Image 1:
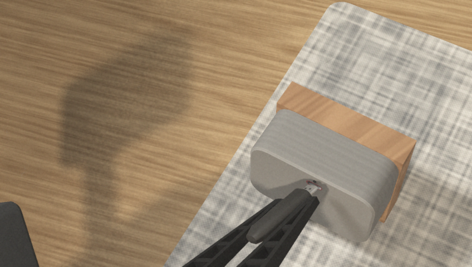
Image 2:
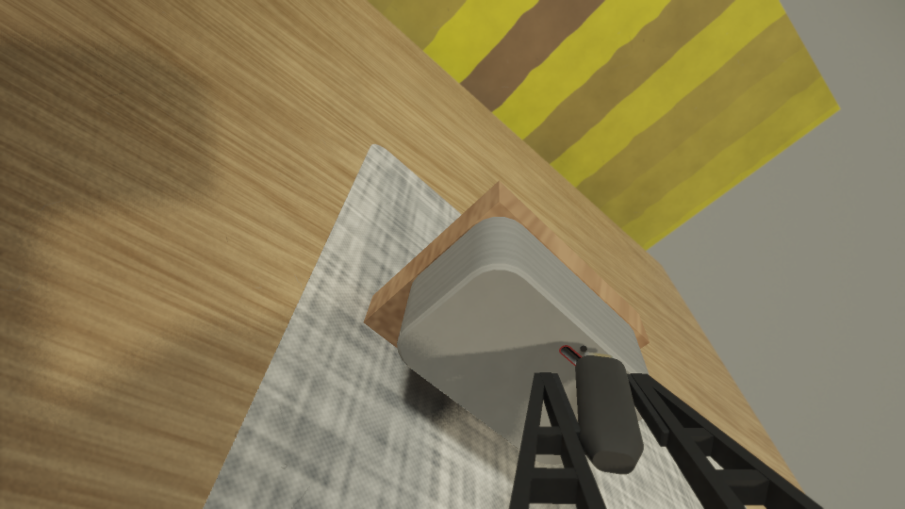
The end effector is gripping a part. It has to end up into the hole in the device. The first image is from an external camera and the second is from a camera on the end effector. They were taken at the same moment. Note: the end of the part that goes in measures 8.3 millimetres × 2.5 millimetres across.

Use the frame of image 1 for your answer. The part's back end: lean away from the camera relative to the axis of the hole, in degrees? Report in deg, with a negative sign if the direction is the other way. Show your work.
Tip at (313, 186)
30 mm back along its center line: (273, 220)
If it were straight, that would be at (284, 230)
The difference has a component of 0.8 px towards the camera
At about 0.81 px/mm, that's 0.8 / 0.81 = 1.0 mm
Its back end leans asin(1.0 / 30) = 2° that way, so its tip points away from the camera
=> -2
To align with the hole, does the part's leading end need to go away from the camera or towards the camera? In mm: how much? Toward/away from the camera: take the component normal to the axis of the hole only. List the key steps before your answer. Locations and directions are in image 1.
Image 1: tip at (313, 186), hole at (314, 185)
Image 2: tip at (598, 357), hole at (572, 355)
Let g be the gap along the axis, d the offset away from image 1's camera, and s the offset to the right in image 1
s ≈ 0.0 mm
In image 1 it looks 1.0 mm out along the axis: 0.88 g + 0.47 d = 1.0
In image 2 it looks 7.1 mm across the axis (right is positive): -0.93 d + 0.35 s = 7.1
Solving: g = 5.2 mm, d = -7.6 mm
=> Away, 7.6 mm
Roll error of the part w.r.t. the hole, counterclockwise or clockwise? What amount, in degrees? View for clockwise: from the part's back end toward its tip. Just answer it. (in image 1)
Counterclockwise, 42 degrees
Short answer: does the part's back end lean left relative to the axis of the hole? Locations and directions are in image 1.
Yes
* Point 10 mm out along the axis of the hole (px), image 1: (305, 199)
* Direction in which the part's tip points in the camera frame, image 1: [0.71, -0.54, 0.45]
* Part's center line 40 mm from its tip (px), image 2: (611, 444)
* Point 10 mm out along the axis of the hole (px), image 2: (576, 379)
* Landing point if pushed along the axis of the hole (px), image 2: (595, 345)
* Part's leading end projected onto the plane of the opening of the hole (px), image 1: (317, 179)
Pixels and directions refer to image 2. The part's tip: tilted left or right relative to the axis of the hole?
Right
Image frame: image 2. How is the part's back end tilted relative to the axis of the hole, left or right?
Left
